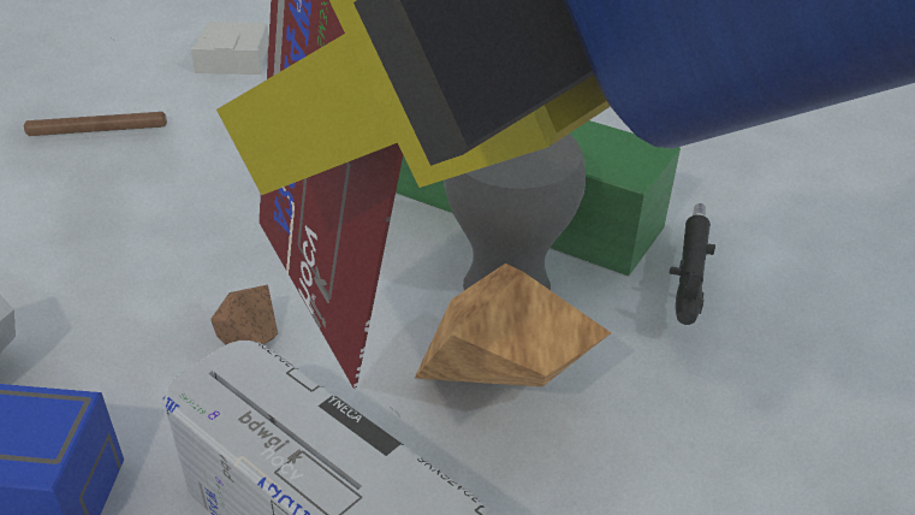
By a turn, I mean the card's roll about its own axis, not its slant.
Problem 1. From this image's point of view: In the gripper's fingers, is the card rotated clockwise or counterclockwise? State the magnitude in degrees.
19° clockwise
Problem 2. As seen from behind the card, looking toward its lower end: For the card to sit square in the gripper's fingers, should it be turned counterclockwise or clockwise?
counterclockwise
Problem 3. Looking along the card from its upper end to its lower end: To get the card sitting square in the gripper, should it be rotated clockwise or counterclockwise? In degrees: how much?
19° counterclockwise
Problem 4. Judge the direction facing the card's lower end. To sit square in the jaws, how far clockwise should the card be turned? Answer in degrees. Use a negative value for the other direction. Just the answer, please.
19
